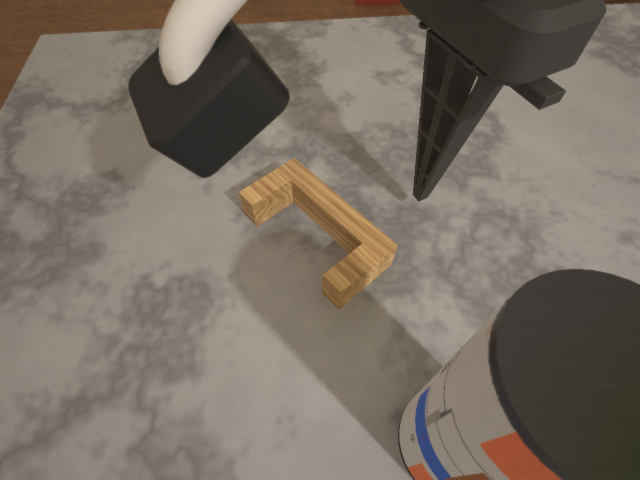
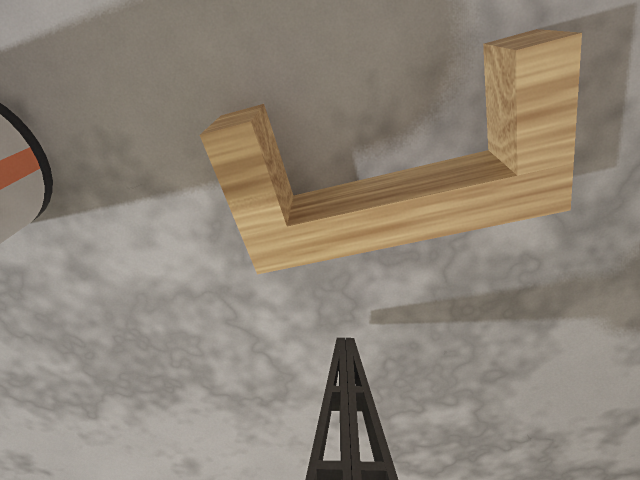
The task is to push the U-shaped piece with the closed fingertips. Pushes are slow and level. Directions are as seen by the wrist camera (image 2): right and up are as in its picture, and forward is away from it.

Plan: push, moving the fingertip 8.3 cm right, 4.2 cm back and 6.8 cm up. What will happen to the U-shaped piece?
It slides along with almost no turn.

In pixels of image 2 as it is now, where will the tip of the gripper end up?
(634, 152)

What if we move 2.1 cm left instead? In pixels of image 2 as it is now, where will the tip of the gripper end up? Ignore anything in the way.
(292, 344)

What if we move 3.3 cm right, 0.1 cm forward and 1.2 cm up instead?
(426, 315)

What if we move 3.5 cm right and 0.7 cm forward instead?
(427, 340)
